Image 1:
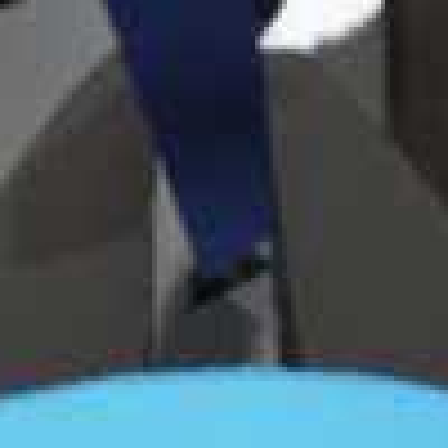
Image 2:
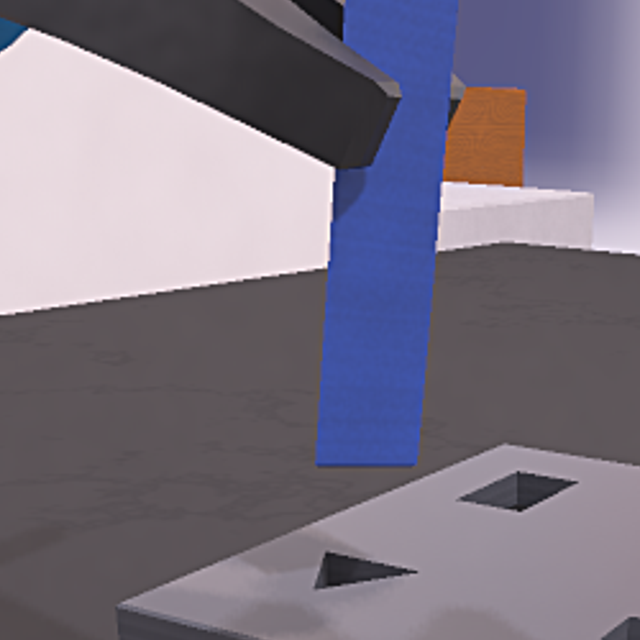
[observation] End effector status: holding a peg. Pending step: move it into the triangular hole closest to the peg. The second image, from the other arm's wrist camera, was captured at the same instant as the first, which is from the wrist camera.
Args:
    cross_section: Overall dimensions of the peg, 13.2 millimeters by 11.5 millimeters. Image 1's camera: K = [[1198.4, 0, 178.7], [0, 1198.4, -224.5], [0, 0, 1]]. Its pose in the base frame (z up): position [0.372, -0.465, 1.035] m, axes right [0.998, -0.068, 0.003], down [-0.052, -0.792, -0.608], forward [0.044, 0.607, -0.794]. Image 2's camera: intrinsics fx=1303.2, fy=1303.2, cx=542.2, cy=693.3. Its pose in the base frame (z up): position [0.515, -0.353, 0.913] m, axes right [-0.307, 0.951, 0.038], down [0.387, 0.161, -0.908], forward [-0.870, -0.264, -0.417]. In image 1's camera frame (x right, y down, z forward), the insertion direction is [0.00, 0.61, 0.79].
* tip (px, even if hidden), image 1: (231, 229)
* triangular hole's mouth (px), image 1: (221, 261)
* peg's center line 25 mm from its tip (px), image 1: (211, 155)
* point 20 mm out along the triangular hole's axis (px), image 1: (226, 216)
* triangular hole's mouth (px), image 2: (353, 570)
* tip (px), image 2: (349, 461)
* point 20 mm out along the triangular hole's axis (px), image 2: (349, 402)
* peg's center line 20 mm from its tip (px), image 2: (363, 278)
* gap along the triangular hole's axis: 13 mm
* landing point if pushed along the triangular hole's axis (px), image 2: (352, 573)
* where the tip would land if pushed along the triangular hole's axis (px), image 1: (227, 259)
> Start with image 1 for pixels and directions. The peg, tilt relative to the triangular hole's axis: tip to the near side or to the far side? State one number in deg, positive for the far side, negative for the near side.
-1.0
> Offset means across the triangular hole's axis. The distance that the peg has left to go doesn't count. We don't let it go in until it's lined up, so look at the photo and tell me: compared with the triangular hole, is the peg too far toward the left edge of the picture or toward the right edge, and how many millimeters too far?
Toward the right edge, 1 mm
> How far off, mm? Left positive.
-1 mm
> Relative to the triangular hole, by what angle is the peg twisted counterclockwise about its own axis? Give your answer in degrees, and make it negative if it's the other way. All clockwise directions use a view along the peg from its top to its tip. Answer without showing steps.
5.4
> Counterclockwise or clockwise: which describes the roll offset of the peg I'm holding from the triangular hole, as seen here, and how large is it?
Counterclockwise, 5.4°.
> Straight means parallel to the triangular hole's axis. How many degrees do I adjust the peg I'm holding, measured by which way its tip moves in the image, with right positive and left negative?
-7.6°
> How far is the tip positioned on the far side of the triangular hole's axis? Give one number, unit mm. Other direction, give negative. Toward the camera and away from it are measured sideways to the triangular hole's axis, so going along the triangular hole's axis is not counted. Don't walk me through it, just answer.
0
